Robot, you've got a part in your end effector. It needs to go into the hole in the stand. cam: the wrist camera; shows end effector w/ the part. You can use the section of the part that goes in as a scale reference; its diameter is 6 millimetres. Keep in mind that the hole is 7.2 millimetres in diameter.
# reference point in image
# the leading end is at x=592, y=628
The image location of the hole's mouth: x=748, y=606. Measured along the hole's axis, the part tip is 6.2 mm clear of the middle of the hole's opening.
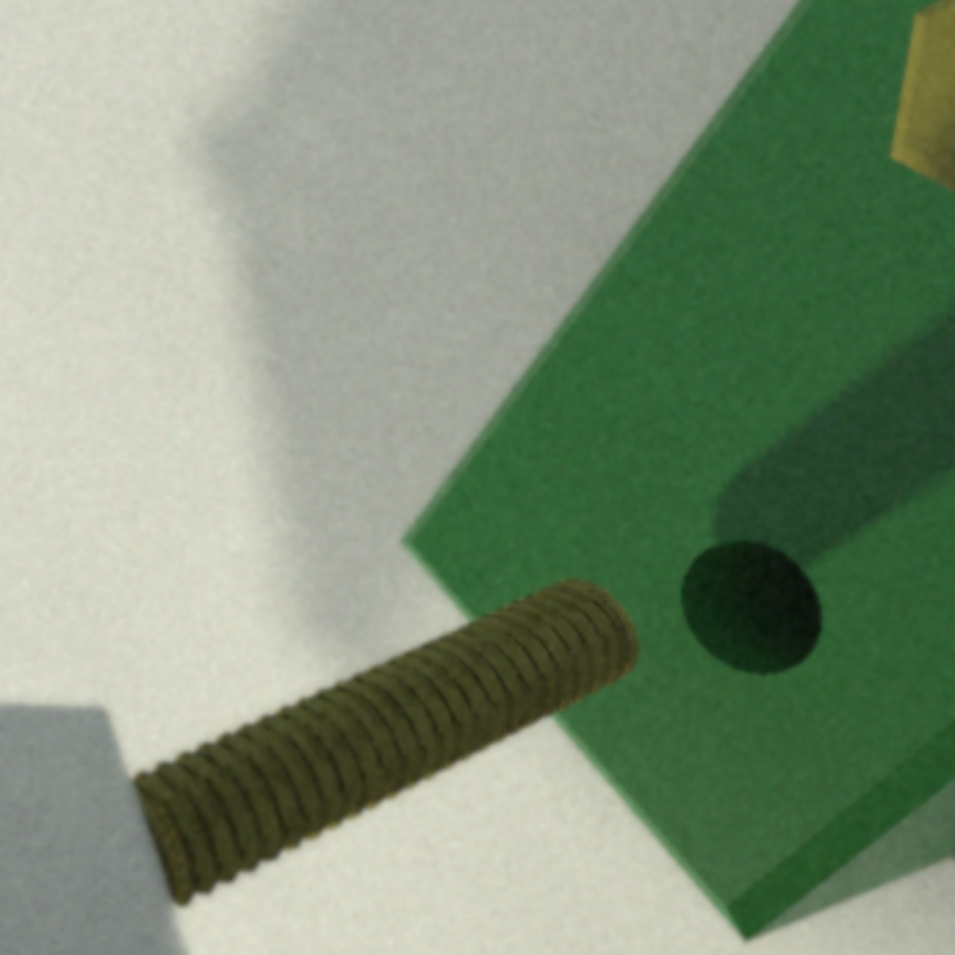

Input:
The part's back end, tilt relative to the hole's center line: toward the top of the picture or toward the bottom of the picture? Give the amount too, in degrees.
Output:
down, 13 degrees
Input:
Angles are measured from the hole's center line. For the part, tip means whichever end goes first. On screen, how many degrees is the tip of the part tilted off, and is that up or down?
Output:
13°, up
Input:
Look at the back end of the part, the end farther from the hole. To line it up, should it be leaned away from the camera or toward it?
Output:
Toward it
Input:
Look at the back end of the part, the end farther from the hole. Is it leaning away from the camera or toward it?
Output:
Away
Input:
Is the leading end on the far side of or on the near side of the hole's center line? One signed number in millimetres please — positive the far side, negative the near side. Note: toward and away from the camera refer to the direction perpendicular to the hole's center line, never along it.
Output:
5.2
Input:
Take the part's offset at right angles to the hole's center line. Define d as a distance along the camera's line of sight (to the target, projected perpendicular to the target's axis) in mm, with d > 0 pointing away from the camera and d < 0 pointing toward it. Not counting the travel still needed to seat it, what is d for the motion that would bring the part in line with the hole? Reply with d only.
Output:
-5.2
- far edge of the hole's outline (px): x=684, y=615
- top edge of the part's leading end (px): x=569, y=578
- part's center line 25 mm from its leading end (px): x=234, y=801
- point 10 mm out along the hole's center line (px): x=642, y=621
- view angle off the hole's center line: 27 degrees
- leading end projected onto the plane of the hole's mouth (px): x=656, y=619
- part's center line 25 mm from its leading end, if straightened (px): x=257, y=674
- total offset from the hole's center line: 5.2 mm
